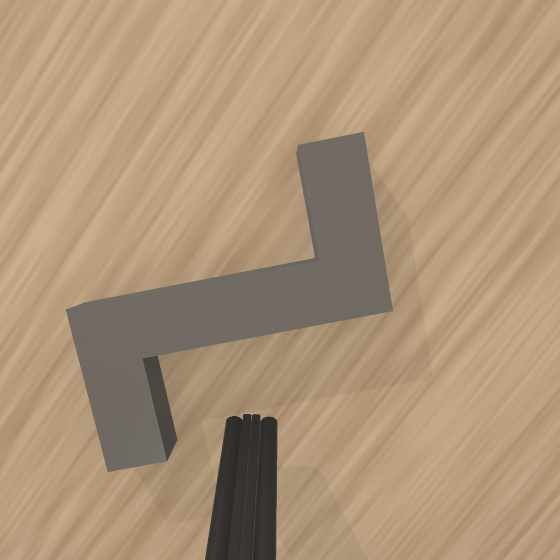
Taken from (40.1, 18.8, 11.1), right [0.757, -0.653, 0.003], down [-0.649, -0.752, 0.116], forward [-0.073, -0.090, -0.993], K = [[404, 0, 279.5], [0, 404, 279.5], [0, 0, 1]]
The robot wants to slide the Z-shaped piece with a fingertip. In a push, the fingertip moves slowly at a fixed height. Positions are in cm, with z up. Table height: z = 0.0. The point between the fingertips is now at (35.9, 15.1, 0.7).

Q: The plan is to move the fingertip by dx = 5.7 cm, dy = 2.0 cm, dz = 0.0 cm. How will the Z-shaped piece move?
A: It slides, and turns counterclockwise by about 20° (seen from above).

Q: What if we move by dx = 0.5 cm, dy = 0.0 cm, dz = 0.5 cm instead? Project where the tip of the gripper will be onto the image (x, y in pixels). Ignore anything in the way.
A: (266, 433)

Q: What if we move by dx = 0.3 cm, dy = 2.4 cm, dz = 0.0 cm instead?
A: (200, 366)

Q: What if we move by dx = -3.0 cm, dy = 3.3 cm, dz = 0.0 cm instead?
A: (88, 418)
